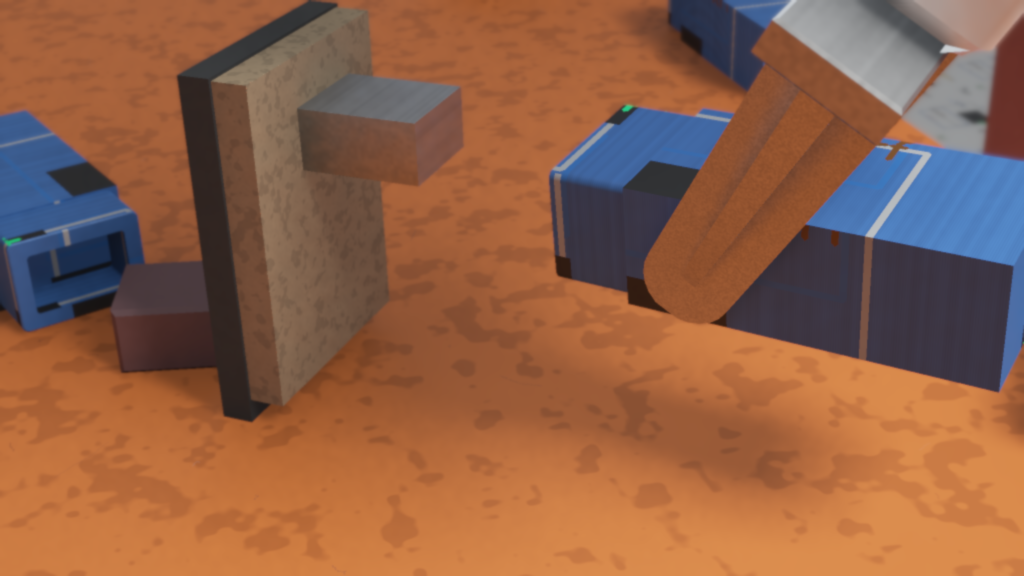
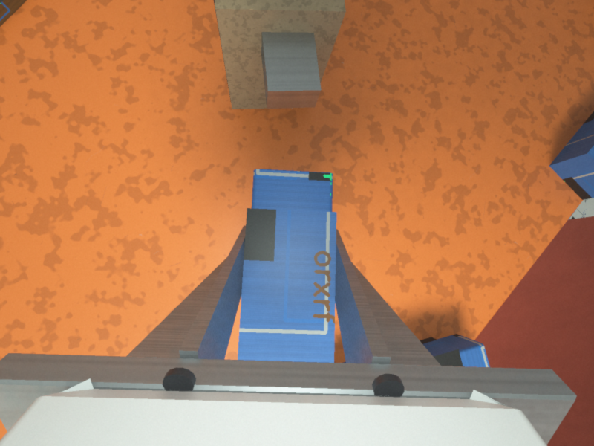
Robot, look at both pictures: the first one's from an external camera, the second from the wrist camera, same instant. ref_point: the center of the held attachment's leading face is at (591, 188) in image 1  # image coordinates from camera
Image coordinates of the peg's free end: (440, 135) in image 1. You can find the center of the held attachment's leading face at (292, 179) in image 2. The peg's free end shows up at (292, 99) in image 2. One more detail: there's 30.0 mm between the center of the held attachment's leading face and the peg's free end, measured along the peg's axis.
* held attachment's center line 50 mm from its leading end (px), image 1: (868, 244)
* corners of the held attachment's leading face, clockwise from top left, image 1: (547, 172), (625, 101), (630, 203), (555, 279)
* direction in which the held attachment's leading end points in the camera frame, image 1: [-0.86, -0.21, 0.47]
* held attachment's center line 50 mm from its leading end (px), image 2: (287, 310)
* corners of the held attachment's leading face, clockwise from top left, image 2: (253, 168), (333, 172), (325, 187), (258, 184)
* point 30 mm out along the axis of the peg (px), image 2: (301, 174)
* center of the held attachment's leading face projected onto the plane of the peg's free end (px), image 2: (285, 107)
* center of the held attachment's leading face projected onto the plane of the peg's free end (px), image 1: (435, 167)

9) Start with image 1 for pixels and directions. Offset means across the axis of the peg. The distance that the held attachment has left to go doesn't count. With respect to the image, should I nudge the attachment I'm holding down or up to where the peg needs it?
up

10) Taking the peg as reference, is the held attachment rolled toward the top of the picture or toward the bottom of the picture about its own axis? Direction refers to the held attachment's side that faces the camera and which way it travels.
down

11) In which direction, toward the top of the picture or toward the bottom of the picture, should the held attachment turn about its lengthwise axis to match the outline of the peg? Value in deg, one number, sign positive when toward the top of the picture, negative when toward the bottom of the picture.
6

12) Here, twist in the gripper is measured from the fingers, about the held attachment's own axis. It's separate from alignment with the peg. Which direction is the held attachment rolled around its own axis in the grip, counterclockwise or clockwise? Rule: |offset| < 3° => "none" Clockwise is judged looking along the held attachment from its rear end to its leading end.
none

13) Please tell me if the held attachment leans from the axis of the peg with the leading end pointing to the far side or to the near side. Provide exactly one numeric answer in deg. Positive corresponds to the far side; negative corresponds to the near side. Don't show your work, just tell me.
8

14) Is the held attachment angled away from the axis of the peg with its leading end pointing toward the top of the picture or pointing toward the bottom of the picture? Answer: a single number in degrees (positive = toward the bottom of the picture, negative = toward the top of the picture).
-3

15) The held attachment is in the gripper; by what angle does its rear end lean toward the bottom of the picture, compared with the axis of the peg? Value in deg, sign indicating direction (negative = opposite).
3
